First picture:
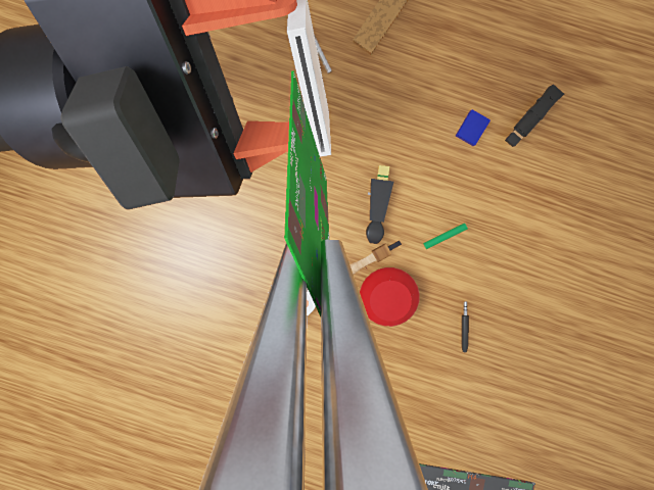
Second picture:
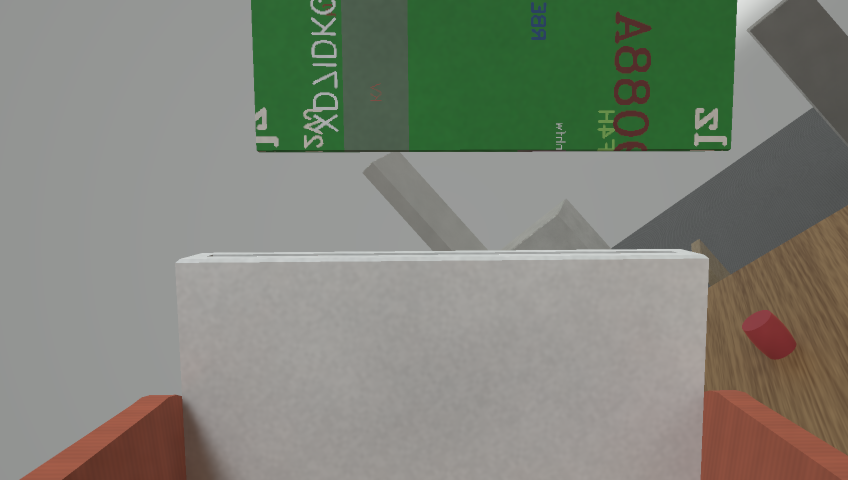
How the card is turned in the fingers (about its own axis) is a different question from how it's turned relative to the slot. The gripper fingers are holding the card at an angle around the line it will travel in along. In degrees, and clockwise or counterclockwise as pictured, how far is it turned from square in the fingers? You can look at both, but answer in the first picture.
15 degrees, counterclockwise

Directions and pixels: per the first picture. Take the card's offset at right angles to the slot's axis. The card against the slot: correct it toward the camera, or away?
toward the camera

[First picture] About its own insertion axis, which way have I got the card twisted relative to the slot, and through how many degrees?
Counterclockwise, through 3 degrees.

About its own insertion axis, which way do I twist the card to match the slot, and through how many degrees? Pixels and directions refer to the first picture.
Clockwise, through 3 degrees.

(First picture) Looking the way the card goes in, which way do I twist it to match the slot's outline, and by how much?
Clockwise, 3°
